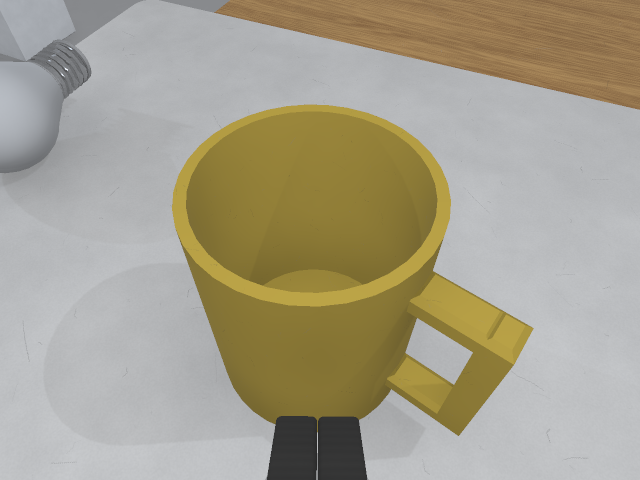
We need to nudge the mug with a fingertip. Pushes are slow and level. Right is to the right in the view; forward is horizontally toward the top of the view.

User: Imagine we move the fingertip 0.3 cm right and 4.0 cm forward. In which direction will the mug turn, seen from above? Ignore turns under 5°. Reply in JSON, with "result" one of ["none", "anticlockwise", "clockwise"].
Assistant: {"result": "none"}

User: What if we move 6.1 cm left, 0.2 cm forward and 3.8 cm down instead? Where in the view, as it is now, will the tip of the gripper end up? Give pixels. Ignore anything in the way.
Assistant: (124, 463)
